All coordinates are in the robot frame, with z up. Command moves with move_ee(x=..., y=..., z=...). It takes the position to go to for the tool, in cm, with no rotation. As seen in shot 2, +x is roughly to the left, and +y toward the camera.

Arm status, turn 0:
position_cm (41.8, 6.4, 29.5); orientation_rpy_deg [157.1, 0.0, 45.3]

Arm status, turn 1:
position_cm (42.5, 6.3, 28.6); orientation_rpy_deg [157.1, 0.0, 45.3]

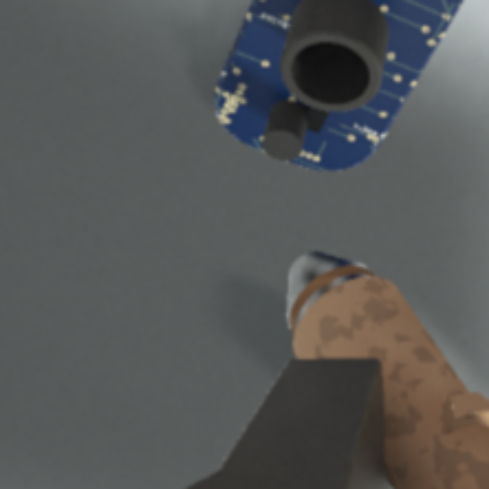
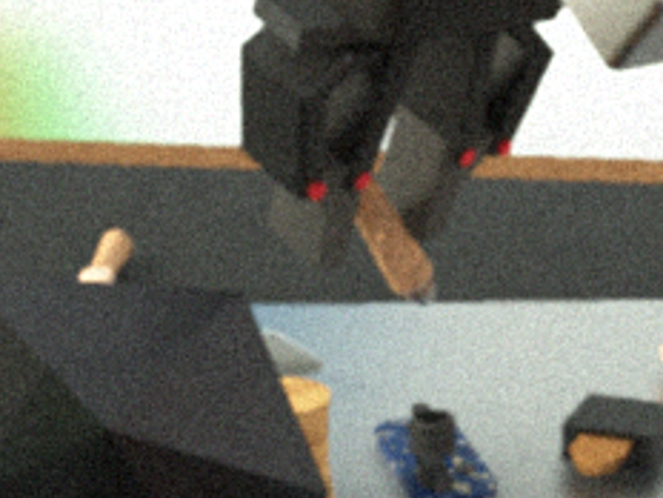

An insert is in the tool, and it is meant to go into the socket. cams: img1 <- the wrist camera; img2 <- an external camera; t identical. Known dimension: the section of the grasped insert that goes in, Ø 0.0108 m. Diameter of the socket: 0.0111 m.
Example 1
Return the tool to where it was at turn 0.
move_ee(x=41.8, y=6.4, z=29.5)
